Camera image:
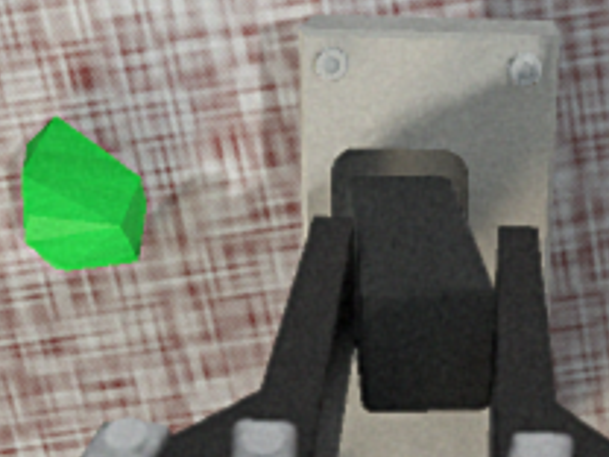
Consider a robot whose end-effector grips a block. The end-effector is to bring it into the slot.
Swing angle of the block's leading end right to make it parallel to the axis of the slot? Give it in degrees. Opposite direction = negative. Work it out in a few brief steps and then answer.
Leading end at (399, 224)
50 mm back along its center line: (428, 345)
If it were straight, that would be at (371, 328)
The difference has a component of 58.8 px right
At about 7.63 px/mm, that's 58.8 / 7.63 = 7.7 mm
Its back end leans asin(7.7 / 50) = 9° that way, so its leading end points left
Answer: 9

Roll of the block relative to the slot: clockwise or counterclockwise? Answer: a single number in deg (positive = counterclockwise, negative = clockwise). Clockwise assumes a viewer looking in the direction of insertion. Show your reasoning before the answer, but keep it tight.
Across its leading end, its midline runs from (350, 224) to (446, 224)
Matched to the slot, that would run from (350, 225) to (446, 223)
So it's rolled about 2° clockwise
Answer: -2

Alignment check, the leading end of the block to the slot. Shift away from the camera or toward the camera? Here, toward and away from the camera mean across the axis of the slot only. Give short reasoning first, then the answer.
Leading end at (399, 224), slot at (399, 215)
Gap along the axis ≈ 1.7 mm
Pushed straight in, it lands at (399, 221)
Its miss has a component of 6.1 px away from the camera
Scale that way ≈ 5.66 px/mm
Offset = 6.1 / 5.66 = 1.1 mm
Answer: toward

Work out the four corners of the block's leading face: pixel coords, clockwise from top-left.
(351, 178), (448, 179), (444, 269), (350, 269)

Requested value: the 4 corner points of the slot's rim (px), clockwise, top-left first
(330, 146), (469, 150), (466, 281), (331, 278)

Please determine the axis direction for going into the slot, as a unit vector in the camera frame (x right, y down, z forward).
[-0.02, -0.28, 0.96]

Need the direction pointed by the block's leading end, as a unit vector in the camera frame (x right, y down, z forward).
[-0.17, -0.33, 0.93]

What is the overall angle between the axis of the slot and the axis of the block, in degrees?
9
